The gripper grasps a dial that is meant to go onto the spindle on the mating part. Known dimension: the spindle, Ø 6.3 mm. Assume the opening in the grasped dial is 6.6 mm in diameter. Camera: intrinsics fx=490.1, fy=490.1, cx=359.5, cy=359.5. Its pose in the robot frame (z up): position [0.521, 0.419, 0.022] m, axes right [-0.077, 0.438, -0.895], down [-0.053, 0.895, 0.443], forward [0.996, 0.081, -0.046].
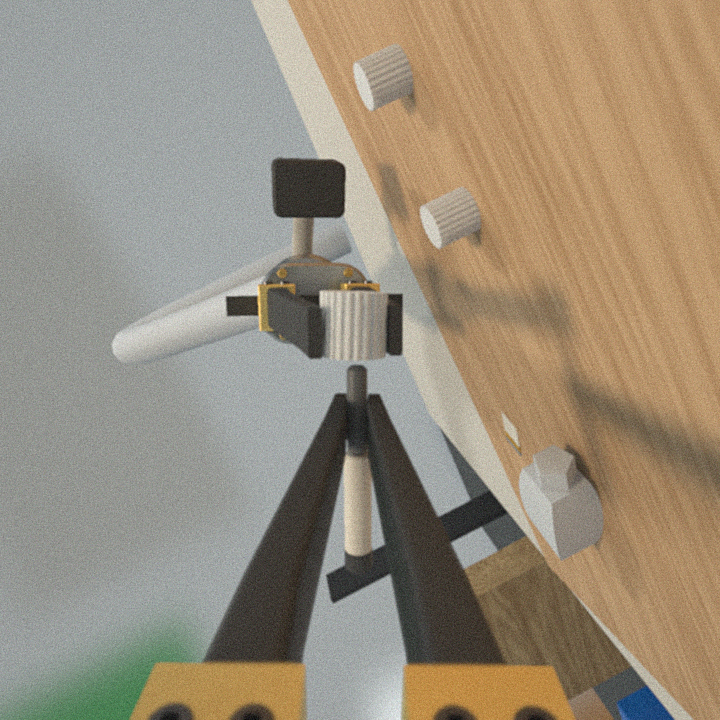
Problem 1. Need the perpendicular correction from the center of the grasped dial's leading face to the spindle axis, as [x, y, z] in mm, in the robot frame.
[0.1, 0.5, -1.2]
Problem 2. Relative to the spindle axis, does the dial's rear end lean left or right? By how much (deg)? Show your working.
Leading end at (352, 355)
10 mm back along its center line: (353, 321)
If it were straight, that would be at (352, 321)
The difference has a component of 1.2 px right
At about 3.4 px/mm, that's 1.2 / 3.4 = 0.4 mm
Its rear end leans asin(0.4 / 10) = 2° that way, so its leading end points left
=> 2 degrees right
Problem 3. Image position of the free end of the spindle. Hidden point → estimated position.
(356, 365)
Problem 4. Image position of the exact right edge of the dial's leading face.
(383, 356)
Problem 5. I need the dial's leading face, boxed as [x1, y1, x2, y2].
[321, 350, 382, 360]
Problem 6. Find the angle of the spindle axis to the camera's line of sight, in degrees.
79
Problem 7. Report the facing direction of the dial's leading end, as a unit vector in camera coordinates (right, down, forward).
[-0.03, 0.99, 0.17]
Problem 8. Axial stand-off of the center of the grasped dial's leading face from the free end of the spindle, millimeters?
3.2 mm
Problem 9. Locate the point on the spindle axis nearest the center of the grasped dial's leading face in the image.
(356, 355)
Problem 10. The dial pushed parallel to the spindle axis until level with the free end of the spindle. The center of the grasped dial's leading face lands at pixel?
(352, 365)
